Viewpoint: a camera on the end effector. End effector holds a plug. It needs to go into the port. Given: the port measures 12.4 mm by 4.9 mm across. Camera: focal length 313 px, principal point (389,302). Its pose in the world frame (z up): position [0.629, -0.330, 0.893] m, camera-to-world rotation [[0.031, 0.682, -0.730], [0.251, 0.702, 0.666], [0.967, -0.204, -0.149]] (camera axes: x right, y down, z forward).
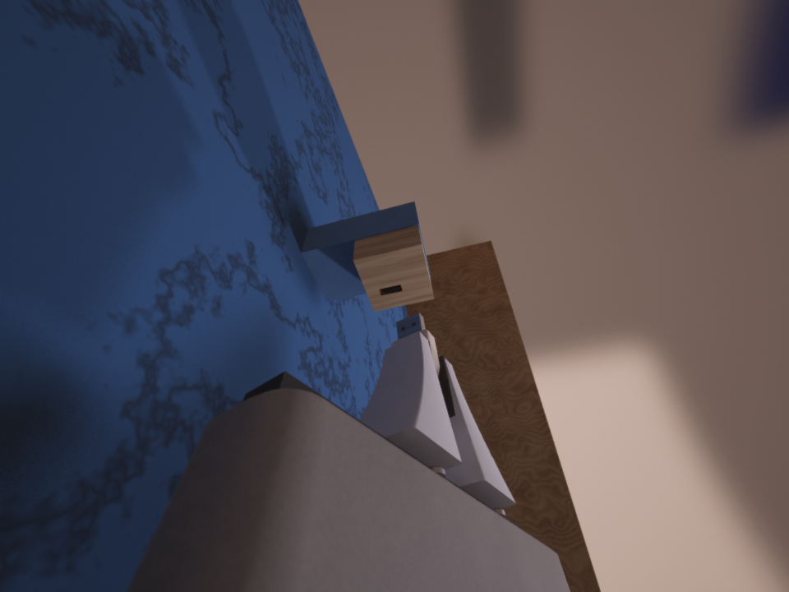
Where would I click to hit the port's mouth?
(390,290)
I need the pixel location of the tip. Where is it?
(409,319)
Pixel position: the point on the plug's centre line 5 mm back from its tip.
(410,328)
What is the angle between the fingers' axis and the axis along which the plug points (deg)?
7 deg
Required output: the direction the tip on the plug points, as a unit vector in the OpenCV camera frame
[-0.06, -0.71, 0.70]
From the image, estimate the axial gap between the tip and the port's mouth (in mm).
30.0 mm
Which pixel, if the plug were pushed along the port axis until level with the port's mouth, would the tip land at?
(405,278)
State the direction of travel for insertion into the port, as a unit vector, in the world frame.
[-1.00, 0.00, 0.00]
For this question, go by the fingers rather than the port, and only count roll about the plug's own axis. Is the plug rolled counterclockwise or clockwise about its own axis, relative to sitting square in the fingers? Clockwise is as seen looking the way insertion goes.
Clockwise
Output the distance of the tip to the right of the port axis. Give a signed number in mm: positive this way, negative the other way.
8.3
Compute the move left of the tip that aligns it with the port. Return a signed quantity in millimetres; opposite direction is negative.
8.3
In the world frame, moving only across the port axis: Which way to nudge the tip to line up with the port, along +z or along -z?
-z
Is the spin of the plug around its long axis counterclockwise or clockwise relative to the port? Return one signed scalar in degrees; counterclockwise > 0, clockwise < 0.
16
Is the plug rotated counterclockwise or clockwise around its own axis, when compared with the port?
Counterclockwise
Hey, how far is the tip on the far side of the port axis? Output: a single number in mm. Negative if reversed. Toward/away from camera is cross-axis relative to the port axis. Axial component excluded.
-7.2
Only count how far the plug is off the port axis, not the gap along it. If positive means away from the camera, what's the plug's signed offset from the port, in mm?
-7.2 mm
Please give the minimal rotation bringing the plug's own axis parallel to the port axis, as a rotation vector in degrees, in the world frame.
[0, 1, -3]
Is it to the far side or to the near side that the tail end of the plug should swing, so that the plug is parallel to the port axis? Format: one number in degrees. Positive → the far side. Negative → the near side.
-2
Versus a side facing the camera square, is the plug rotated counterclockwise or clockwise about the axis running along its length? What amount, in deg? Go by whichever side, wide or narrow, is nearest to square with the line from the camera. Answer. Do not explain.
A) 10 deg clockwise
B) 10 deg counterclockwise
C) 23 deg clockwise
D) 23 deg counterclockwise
D
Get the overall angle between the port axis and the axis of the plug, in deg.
3 deg
